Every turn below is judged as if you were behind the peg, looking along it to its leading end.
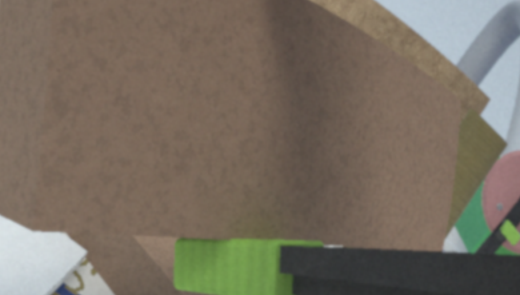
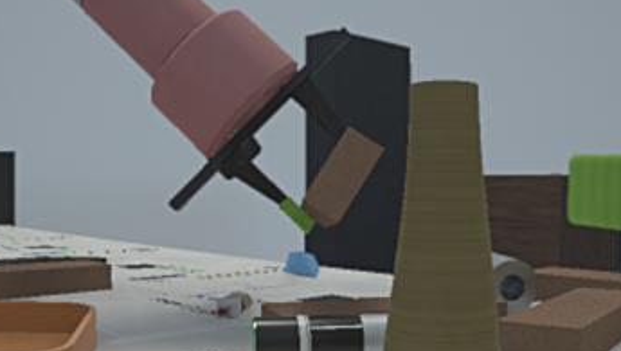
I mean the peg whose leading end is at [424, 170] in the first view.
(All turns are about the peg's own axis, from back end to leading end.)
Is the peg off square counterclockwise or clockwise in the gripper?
Clockwise
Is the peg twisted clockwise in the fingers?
Yes
